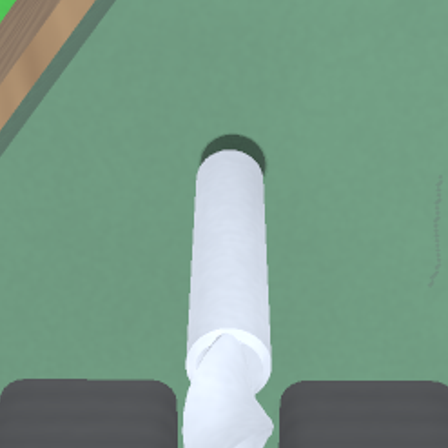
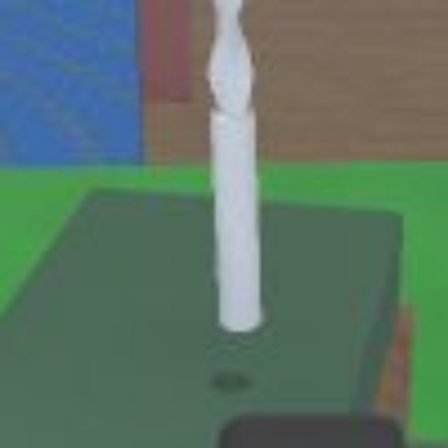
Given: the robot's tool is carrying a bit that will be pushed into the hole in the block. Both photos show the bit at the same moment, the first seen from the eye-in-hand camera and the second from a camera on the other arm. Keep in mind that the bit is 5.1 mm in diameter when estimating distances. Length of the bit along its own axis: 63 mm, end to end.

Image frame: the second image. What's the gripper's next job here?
Move the bit 1.2 mm to the left and 2.7 mm further from the camera. Then guide it straight in.
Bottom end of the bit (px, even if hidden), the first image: [229, 178]
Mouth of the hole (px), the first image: [232, 166]
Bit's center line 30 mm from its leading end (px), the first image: [228, 383]
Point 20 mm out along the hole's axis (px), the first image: [225, 272]
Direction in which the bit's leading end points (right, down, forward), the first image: [-0.01, -0.47, 0.88]
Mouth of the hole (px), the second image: [231, 380]
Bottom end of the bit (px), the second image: [240, 324]
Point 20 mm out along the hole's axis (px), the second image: [230, 240]
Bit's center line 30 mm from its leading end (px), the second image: [231, 97]
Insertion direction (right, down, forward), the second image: [0.04, 0.88, 0.48]
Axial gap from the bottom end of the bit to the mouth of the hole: 9.7 mm
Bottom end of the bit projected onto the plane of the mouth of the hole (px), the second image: [241, 391]
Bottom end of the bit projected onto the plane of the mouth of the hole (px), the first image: [233, 133]
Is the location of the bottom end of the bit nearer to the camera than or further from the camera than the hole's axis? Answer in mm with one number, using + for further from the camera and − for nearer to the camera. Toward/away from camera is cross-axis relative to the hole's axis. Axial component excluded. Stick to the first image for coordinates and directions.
-2.9
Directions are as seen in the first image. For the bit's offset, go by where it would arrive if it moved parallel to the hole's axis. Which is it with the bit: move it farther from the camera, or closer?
Move it farther from the camera, 2.9 mm.
